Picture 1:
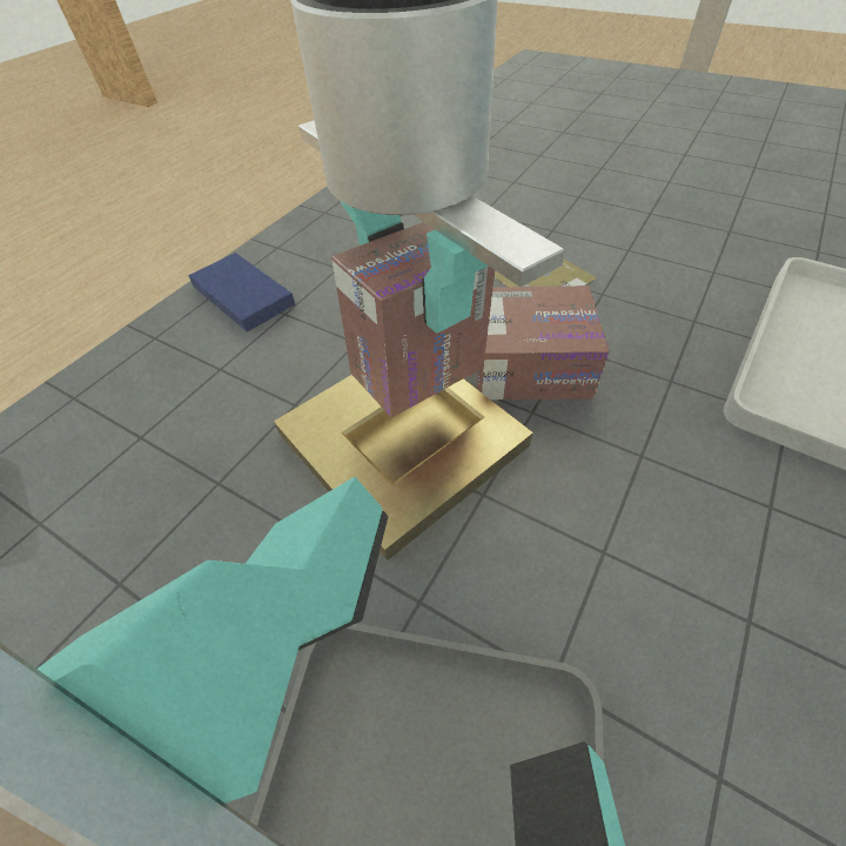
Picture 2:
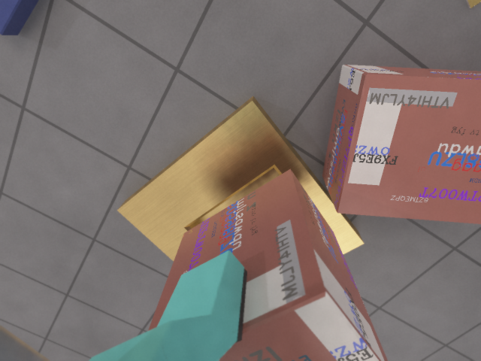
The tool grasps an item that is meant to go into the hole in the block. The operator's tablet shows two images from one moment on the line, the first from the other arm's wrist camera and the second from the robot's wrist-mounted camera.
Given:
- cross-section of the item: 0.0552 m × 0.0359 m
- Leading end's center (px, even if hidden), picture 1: [417, 371]
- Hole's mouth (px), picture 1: [413, 424]
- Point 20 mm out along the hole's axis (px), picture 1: [411, 399]
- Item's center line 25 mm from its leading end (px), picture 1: [416, 332]
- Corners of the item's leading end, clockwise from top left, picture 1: [352, 374], [439, 332], [481, 368], [391, 417]
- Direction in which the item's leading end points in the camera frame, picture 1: [0.00, 0.64, 0.77]
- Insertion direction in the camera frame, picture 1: [0.04, 0.62, 0.78]
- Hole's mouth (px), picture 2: [251, 225]
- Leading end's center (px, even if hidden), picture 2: [257, 231]
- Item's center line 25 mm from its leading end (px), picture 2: [258, 271]
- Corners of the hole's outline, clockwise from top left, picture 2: [188, 228], [273, 169], [318, 223], [233, 272]
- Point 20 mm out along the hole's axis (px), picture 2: [249, 249]
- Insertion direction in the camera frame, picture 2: [0.08, -0.44, 0.90]
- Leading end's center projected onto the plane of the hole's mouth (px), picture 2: [259, 203]
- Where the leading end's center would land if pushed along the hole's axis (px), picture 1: [419, 404]
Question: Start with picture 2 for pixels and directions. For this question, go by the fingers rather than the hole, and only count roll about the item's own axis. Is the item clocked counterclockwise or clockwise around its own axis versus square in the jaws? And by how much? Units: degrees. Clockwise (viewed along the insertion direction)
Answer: 0°
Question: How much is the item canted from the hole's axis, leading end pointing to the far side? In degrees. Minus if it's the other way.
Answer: 1
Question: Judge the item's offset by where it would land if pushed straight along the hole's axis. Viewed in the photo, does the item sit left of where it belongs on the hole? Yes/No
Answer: No
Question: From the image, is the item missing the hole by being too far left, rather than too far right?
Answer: No
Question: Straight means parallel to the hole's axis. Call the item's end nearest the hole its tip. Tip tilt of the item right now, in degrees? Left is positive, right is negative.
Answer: +2°
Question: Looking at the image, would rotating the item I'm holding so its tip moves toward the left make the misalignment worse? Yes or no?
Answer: Yes
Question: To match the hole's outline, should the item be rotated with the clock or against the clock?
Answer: against
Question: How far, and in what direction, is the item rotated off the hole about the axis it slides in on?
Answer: 4 degrees clockwise
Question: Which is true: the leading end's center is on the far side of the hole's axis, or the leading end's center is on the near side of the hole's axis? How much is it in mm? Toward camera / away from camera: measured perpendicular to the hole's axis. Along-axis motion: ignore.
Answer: 14.2 mm to the near side
